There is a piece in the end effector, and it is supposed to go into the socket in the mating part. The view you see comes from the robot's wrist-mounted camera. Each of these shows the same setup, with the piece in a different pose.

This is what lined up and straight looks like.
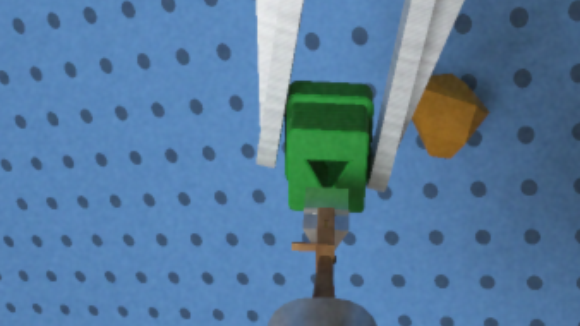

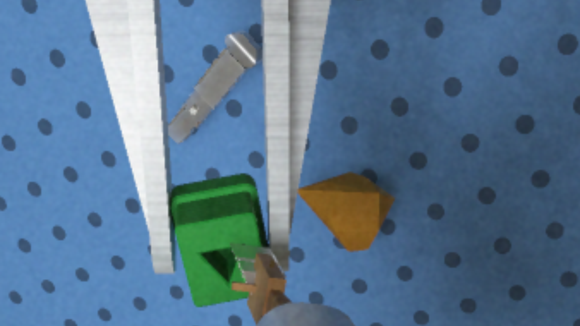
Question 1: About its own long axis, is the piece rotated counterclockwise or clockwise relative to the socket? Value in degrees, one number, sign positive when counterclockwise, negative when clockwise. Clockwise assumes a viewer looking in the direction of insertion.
-22
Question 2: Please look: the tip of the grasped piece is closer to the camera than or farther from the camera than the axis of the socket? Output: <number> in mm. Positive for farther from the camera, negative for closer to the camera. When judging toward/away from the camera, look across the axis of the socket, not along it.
-1.0
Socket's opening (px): (223, 261)
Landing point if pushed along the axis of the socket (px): (247, 255)

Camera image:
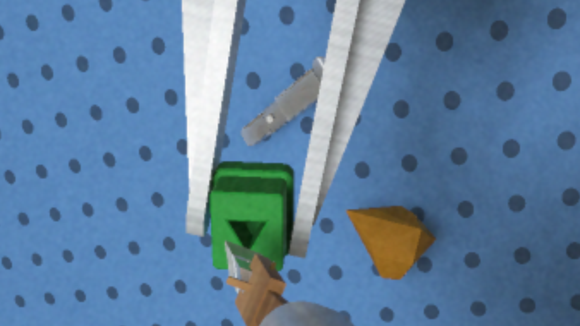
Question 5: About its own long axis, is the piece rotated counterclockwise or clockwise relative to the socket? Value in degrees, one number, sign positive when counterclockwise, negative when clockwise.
-24
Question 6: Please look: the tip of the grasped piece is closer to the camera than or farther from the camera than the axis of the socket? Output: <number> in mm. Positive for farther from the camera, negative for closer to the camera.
-1.5
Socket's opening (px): (247, 232)
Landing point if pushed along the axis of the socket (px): (248, 226)

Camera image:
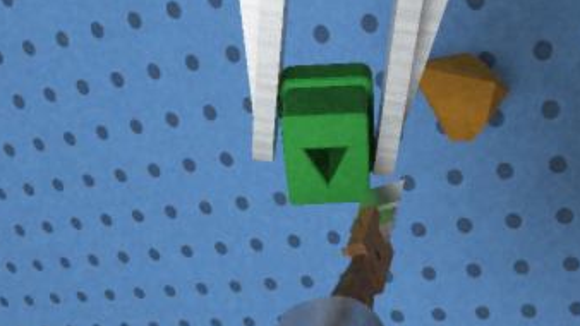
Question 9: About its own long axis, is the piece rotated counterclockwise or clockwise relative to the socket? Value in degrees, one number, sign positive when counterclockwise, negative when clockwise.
19
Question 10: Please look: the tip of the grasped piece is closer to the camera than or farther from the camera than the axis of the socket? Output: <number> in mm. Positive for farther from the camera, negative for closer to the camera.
6.4
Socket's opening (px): (326, 161)
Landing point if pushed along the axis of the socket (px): (388, 190)

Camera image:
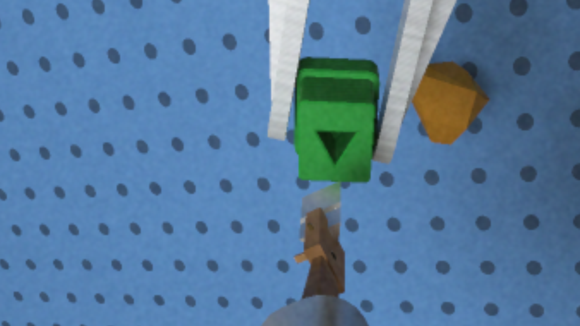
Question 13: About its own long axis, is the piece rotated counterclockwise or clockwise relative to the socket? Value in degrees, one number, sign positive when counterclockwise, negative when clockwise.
27
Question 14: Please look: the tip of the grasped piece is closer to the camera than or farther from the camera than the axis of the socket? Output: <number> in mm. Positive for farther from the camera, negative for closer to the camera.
1.0
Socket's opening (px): (335, 143)
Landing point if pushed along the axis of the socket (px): (328, 148)

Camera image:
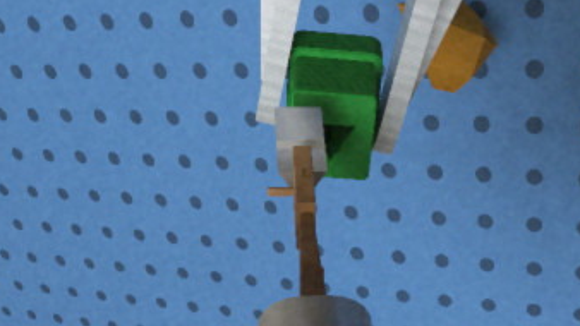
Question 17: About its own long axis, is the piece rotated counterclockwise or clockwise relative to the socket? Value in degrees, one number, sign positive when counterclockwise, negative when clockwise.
2
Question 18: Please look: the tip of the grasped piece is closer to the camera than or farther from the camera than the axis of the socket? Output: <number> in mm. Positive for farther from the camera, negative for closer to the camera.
-7.7
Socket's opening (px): (331, 137)
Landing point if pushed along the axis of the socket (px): (299, 97)

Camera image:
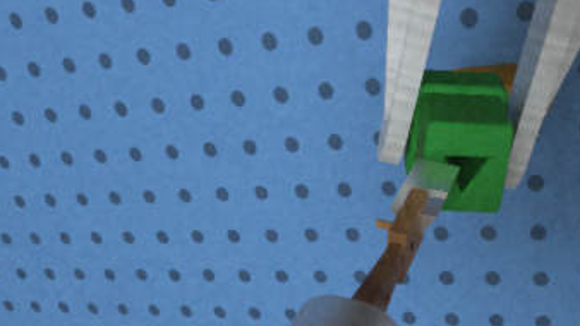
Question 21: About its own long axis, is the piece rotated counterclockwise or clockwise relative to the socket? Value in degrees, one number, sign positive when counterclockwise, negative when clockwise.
0
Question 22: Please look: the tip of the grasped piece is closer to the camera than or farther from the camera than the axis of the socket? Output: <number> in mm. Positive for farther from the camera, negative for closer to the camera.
-2.3
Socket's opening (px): (465, 170)
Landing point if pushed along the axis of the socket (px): (436, 166)

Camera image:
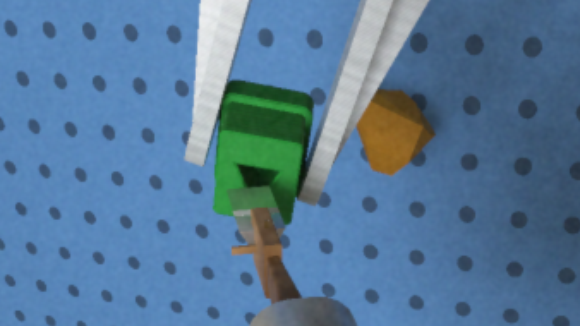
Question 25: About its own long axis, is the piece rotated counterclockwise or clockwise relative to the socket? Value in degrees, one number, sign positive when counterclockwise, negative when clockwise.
9
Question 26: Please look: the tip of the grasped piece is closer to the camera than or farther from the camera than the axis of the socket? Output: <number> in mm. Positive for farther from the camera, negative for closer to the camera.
1.3
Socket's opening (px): (256, 180)
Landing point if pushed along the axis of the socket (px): (250, 185)
